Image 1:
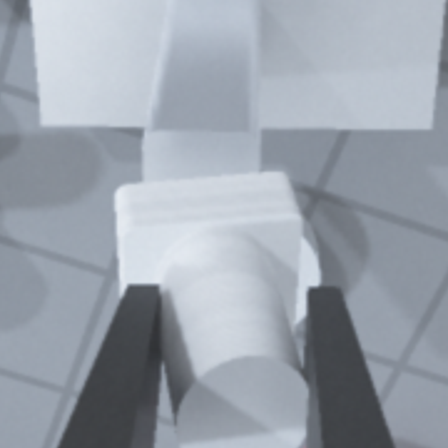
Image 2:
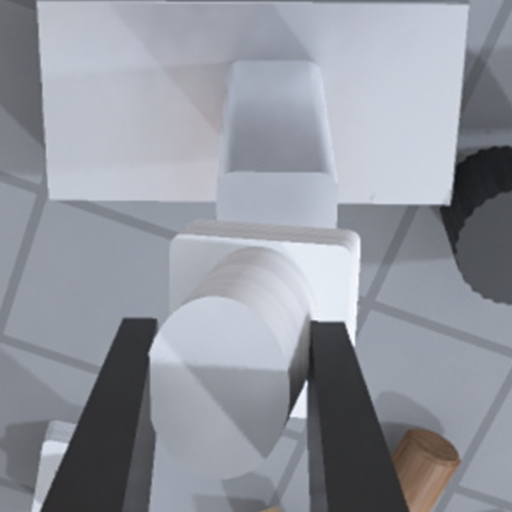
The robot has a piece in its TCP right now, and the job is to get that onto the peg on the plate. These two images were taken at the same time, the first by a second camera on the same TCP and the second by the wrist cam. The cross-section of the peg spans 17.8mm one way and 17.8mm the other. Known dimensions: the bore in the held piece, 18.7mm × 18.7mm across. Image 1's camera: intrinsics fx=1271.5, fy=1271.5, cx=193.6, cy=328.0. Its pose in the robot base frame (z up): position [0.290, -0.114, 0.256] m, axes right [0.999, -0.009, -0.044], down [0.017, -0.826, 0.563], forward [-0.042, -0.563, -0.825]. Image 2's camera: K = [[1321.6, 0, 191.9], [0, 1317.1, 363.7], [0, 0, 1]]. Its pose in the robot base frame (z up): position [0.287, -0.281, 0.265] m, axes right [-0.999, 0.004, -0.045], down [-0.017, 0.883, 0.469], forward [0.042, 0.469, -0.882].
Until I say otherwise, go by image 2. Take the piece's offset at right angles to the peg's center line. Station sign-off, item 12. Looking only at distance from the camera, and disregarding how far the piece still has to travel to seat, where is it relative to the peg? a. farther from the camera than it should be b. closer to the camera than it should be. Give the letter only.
a
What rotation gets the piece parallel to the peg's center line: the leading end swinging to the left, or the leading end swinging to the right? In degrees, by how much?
left, 10.5 degrees
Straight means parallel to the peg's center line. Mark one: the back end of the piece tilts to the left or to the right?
left
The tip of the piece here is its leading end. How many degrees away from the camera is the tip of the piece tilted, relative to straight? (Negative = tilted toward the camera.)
9.6°
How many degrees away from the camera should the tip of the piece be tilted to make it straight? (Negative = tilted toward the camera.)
-9.6°
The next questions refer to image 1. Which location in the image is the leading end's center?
(202, 244)
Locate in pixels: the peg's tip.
(201, 183)
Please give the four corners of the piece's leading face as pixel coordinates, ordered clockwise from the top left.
(114, 184), (288, 168), (280, 298), (121, 314)
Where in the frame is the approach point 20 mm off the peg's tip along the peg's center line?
(195, 250)
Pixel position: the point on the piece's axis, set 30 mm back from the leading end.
(239, 400)
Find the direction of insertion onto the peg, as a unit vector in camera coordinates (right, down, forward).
[0.04, -0.56, 0.83]
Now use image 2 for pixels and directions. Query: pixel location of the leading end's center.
(270, 308)
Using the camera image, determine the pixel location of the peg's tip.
(276, 229)
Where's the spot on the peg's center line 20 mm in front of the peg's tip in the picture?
(277, 284)
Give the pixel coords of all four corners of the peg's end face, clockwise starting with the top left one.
(216, 171), (339, 172), (333, 284), (216, 282)
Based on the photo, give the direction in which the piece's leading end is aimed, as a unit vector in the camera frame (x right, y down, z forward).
[0.23, -0.31, 0.92]
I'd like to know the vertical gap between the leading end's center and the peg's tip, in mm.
22 mm
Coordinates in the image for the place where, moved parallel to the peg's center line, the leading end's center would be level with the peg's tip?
(269, 243)
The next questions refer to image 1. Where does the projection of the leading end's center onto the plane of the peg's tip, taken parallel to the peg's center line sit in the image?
(207, 169)
